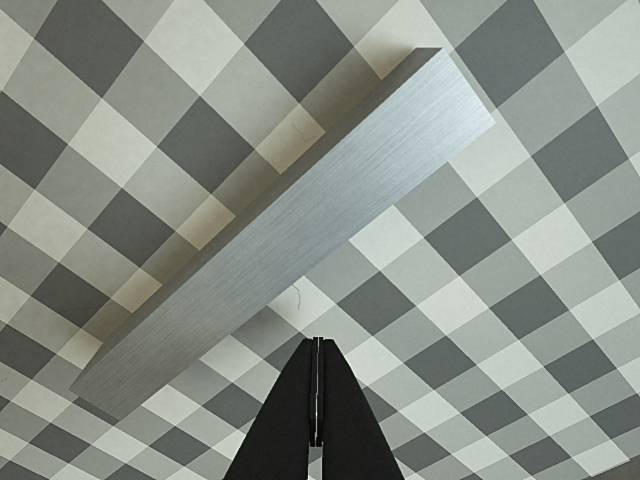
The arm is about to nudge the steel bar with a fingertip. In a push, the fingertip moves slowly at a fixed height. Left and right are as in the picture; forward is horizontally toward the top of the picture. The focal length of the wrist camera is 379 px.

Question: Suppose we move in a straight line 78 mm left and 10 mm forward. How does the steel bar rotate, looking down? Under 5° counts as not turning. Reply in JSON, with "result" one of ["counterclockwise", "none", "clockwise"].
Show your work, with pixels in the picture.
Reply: The push goes from (318, 349) to (116, 328).
In the picture, it goes mostly left.
The center of mass is at (249, 258). Projected to the push's height, it's at (245, 270).
The push's line passes below the center of mass.
Pushing left, below the center of mass, turns it clockwise.
Answer: {"result": "clockwise"}

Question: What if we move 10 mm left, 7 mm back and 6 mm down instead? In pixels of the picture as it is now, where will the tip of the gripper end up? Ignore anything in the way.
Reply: (295, 352)

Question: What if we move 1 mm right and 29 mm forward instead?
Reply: (321, 288)

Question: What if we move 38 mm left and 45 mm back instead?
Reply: (233, 425)

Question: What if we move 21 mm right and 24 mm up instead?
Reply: (379, 399)

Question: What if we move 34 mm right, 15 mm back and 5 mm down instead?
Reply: (398, 369)
